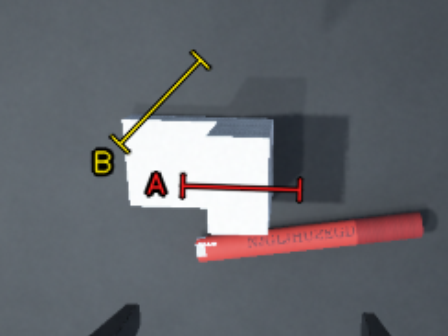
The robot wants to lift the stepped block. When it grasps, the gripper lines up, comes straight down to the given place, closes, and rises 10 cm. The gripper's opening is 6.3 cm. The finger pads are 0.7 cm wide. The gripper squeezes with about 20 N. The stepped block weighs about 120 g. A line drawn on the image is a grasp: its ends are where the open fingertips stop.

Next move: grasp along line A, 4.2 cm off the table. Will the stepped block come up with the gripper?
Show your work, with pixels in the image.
Open fingertips: (182, 185) and (299, 190)
Way in: clear.
The fingers overlap it by 1.5 cm from their tips.
Width at the pads: 3.0 cm
Once gripped, the pads press on it head-on.
Weight: about 120 g
Center of mass: (218, 169), 1.5 cm horizontally from the middle of where it's gripped
The pads can hold that.
Answer: Yes.
